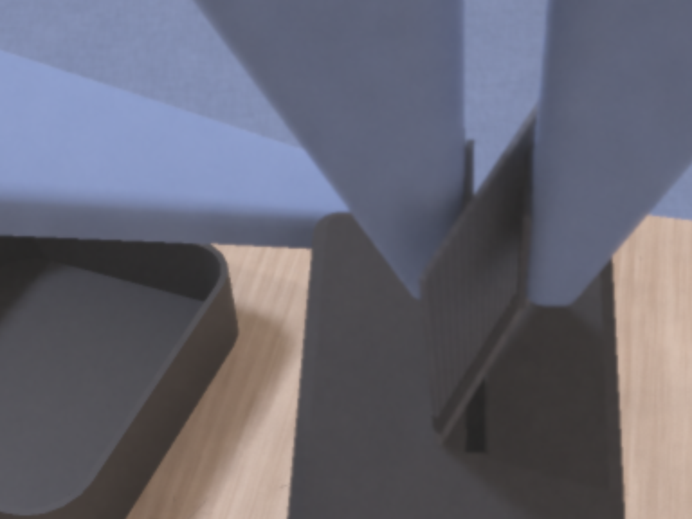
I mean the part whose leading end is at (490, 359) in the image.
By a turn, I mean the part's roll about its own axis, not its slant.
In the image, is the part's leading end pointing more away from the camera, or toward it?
Away

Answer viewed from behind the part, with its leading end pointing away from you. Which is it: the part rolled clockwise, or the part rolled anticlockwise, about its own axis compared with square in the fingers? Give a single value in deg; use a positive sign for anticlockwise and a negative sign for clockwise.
-28

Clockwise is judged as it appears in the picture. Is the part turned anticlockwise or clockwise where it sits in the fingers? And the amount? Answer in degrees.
Clockwise, 28 degrees

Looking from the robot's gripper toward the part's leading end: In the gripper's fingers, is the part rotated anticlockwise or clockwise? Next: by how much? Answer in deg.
Clockwise, 28 degrees
